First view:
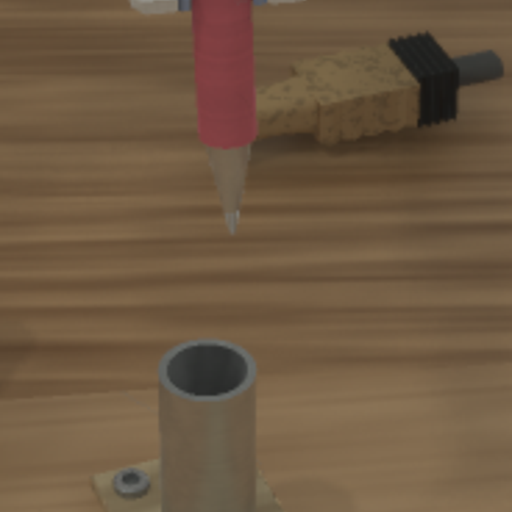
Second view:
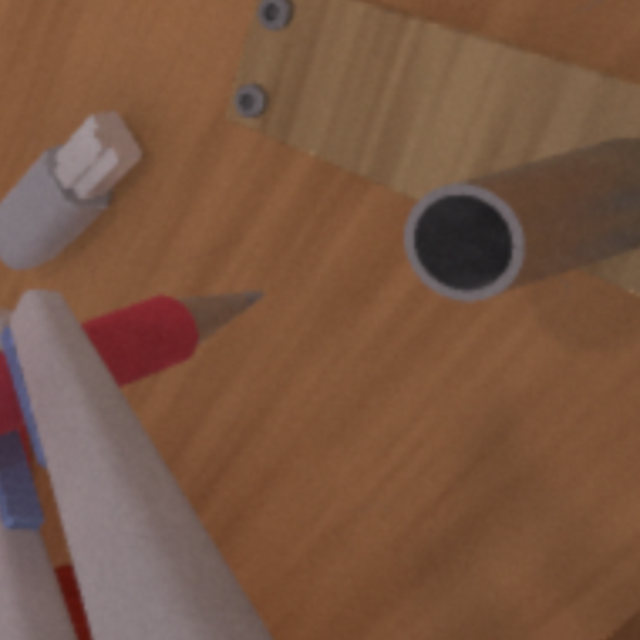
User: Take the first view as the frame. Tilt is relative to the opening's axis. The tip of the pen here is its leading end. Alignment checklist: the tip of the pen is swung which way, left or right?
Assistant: right
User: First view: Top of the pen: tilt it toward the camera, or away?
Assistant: Toward
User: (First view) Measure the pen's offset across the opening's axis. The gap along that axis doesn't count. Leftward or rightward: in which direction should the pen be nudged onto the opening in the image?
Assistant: Leftward
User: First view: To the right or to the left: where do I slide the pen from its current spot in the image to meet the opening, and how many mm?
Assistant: To the left, 4.1 mm
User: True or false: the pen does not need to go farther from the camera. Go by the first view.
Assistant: False
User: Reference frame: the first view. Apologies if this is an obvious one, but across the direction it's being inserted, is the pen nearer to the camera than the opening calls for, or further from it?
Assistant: nearer
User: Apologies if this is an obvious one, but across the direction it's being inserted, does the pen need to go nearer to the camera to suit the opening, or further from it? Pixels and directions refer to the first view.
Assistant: further
